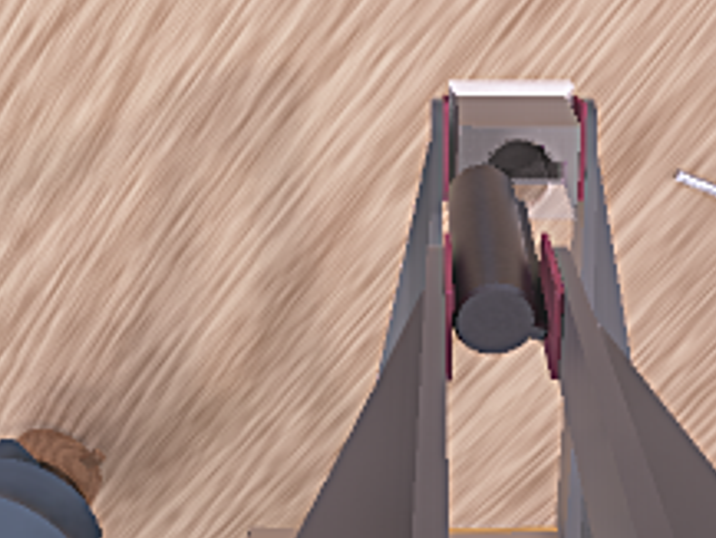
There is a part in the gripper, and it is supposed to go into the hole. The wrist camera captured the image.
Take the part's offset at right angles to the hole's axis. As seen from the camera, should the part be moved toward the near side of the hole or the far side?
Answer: far
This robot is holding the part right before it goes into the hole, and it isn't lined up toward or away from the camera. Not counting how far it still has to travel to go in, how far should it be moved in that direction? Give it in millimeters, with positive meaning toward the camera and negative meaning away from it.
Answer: -2 mm
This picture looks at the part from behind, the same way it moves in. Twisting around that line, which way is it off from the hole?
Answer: Clockwise.
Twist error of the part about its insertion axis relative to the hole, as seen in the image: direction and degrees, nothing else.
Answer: clockwise 18.2°
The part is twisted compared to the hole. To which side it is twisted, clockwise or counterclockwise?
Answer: Clockwise
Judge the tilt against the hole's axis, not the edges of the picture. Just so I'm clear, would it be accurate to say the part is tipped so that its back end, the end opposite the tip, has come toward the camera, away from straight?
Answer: No
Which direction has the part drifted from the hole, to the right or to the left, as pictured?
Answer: It has drifted to the left.
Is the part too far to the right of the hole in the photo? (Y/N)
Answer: N
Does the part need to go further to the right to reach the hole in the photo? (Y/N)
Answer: Y
